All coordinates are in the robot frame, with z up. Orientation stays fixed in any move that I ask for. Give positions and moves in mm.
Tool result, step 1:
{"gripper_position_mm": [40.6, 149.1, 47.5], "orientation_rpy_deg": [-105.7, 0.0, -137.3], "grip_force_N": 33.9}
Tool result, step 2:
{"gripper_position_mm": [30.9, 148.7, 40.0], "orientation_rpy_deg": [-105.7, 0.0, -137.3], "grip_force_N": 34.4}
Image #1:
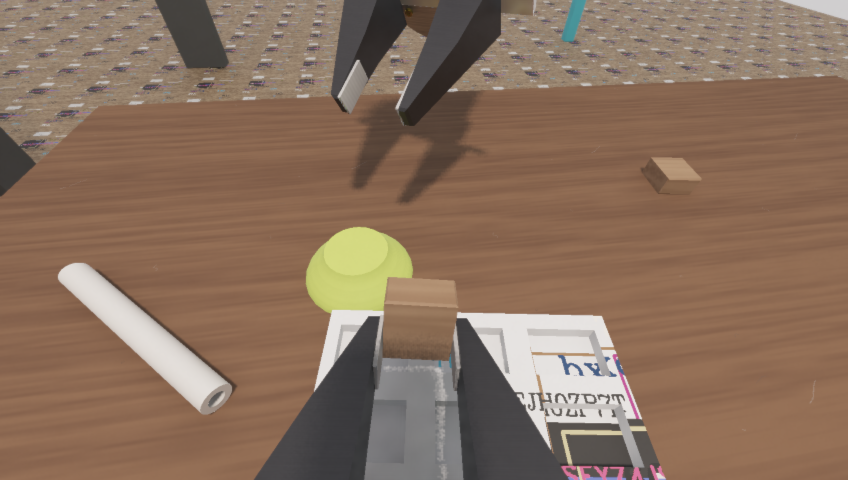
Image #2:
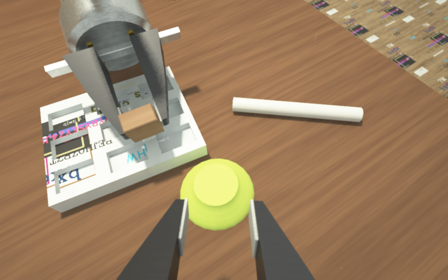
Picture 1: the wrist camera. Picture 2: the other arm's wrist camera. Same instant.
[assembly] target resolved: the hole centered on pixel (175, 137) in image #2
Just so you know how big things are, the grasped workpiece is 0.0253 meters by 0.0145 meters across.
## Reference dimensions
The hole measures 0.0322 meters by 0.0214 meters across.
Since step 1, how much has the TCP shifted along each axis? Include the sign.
[-9.7, -0.4, -7.5]

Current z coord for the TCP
40.0

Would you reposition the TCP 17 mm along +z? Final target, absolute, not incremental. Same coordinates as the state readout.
[30.9, 148.7, 57.0]
